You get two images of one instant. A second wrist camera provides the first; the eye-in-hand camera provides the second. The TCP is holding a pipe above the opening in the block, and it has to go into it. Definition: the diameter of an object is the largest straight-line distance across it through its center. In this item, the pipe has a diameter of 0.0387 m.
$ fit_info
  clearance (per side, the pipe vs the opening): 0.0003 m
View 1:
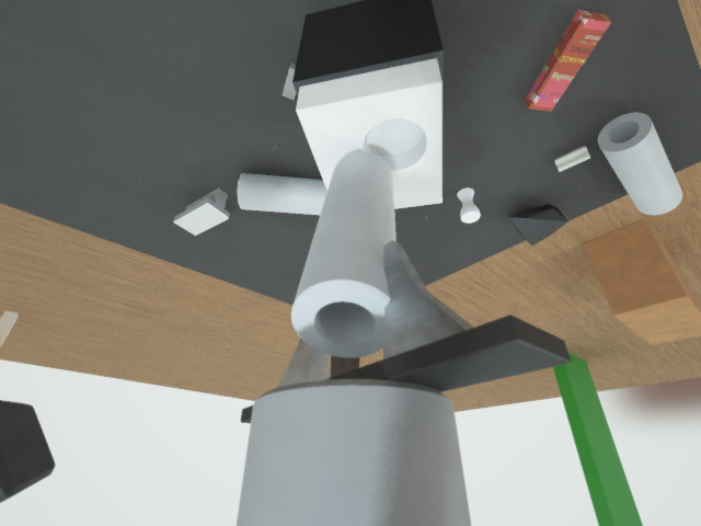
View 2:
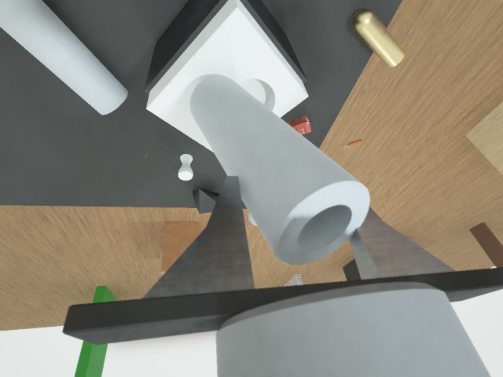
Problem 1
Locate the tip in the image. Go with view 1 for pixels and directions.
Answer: (362, 181)
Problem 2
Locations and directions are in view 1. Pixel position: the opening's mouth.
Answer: (394, 146)
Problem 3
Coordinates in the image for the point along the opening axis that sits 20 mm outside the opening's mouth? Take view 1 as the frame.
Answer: (396, 169)
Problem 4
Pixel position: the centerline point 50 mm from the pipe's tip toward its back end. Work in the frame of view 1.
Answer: (357, 220)
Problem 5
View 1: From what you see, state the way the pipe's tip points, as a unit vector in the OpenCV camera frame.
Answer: [0.08, -0.59, 0.80]
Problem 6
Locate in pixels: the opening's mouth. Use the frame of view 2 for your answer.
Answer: (250, 103)
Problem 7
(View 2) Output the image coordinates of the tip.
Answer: (217, 104)
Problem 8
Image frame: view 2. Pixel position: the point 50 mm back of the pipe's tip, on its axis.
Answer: (244, 135)
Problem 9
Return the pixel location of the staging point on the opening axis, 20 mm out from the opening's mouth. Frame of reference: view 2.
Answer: (253, 119)
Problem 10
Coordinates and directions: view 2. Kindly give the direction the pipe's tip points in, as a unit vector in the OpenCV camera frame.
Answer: [-0.39, -0.58, 0.71]
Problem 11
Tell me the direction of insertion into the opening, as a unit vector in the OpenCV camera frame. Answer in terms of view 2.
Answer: [-0.12, -0.79, 0.60]
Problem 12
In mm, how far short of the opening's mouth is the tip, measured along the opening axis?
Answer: 13 mm
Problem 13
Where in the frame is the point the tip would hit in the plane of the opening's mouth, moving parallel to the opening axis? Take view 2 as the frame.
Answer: (217, 94)
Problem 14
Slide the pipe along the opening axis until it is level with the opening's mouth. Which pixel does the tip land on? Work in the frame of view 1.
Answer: (362, 167)
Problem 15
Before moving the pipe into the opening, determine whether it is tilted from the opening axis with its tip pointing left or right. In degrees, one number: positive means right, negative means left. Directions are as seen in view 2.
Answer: -17
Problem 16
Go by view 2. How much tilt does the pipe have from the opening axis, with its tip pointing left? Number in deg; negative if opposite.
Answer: 17
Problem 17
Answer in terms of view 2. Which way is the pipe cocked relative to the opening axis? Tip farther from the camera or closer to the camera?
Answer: Farther
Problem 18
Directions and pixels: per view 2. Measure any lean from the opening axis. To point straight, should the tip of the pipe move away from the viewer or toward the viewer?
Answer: toward
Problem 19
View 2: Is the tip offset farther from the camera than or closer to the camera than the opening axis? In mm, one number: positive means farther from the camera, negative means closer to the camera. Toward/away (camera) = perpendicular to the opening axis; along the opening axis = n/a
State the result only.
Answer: -10
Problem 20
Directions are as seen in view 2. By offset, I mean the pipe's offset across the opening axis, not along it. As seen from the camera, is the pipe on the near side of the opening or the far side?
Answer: near
